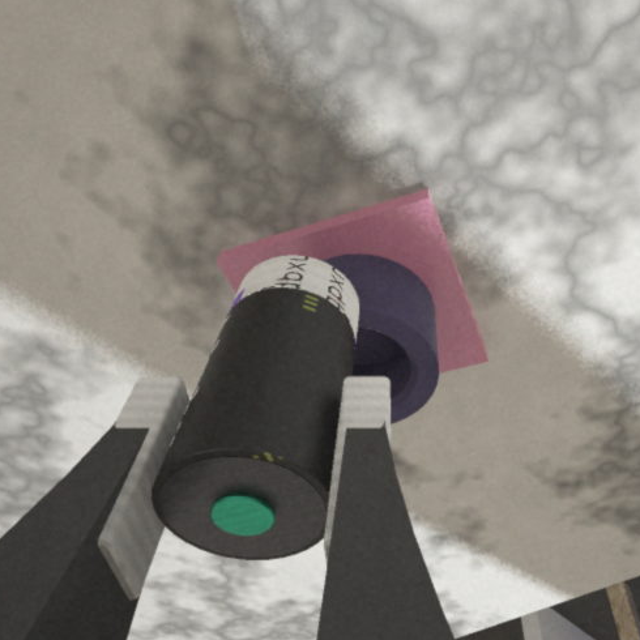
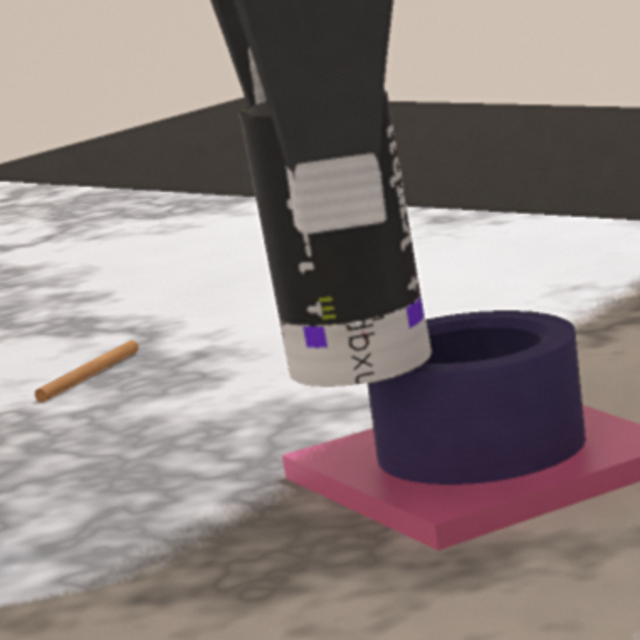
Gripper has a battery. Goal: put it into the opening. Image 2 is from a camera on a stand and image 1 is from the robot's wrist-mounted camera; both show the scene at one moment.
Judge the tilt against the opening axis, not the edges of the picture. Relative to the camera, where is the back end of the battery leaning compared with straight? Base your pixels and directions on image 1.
Toward the camera
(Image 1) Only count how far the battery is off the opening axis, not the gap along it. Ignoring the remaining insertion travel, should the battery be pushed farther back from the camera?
Yes.
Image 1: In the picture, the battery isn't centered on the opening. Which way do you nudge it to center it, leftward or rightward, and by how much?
Rightward, 19.1 mm
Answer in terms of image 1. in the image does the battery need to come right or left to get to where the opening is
right
